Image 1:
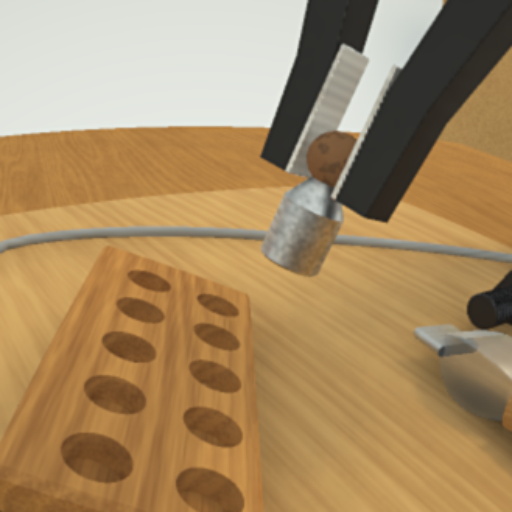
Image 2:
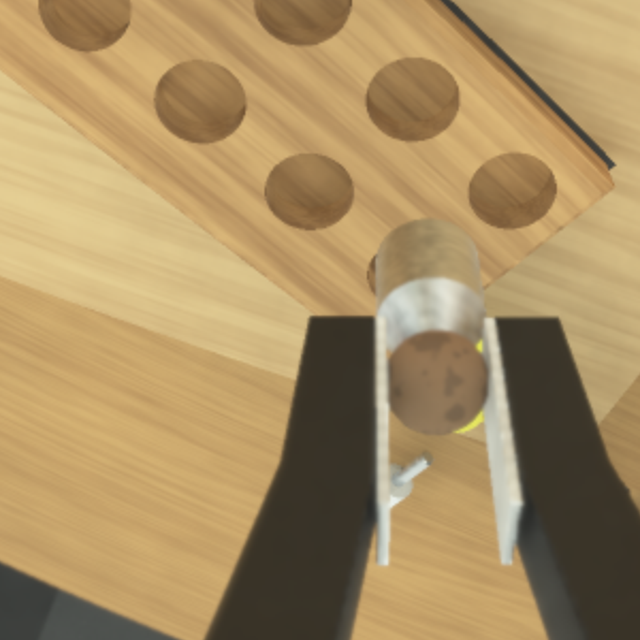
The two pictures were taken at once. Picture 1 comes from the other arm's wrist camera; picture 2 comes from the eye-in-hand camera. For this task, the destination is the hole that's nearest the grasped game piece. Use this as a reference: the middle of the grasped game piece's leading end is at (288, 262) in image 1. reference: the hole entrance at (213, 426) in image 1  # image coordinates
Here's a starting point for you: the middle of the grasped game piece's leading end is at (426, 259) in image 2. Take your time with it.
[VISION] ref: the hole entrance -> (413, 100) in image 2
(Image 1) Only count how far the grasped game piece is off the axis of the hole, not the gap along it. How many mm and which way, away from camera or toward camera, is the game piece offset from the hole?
0.8 mm toward the camera.
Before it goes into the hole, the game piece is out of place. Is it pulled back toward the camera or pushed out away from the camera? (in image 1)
Pulled back
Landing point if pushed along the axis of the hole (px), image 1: (211, 427)
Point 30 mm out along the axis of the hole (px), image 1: (259, 326)
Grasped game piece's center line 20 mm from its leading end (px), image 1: (326, 181)
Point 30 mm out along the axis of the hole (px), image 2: (420, 189)
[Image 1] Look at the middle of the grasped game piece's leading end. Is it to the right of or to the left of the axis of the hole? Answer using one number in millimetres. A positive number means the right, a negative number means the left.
-0.3
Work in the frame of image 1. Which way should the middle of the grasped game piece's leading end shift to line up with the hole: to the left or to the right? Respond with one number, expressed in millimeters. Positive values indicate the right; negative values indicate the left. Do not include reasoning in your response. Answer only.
0.3
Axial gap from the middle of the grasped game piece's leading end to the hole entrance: 47.3 mm
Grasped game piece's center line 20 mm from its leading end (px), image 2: (434, 354)
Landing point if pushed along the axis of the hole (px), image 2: (413, 104)
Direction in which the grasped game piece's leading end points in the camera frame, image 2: [-0.01, -0.57, 0.82]
